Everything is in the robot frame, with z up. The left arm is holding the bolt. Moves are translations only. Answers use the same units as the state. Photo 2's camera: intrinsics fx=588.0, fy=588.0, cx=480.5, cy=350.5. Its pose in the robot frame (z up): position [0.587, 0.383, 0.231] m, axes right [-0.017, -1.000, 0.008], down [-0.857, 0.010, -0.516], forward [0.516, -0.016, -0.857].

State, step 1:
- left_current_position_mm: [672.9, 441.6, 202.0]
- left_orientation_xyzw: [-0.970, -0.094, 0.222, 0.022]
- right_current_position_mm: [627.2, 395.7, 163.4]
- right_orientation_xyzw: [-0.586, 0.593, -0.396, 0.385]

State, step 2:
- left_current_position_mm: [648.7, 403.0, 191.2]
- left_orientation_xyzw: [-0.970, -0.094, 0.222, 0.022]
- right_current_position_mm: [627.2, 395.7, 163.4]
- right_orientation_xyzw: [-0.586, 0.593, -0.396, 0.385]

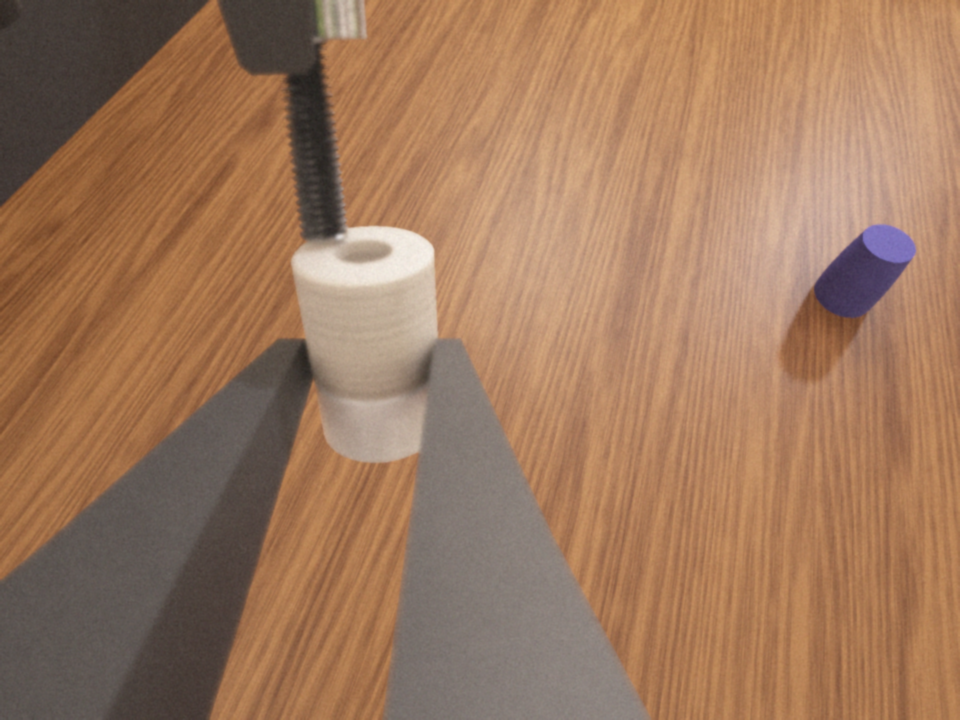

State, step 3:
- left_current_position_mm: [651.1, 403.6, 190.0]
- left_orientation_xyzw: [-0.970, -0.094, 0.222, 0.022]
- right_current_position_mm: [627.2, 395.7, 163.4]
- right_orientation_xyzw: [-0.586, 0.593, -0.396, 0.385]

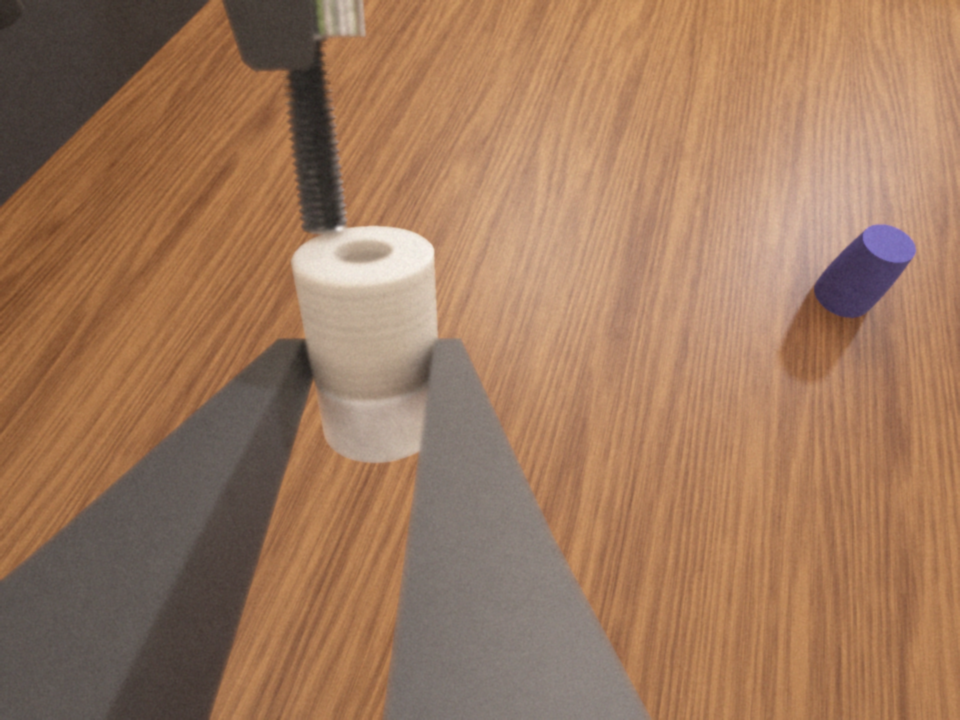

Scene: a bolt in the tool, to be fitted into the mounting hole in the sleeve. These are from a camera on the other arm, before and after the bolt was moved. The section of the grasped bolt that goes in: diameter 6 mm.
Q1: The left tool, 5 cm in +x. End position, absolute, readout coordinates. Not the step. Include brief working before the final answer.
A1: Now at [651.1, 403.6, 190.0]
Move by [50.0, 0.0, 0.0]
x: 651.1 + 50.0 = 701.1
y: 403.6 + 0.0 = 403.6
z: 190.0 + 0.0 = 190.0
=> [701.1, 403.6, 190.0]
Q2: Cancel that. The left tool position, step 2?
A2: [648.7, 403.0, 191.2]
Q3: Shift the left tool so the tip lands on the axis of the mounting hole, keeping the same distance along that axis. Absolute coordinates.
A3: [645.4, 397.8, 192.8]
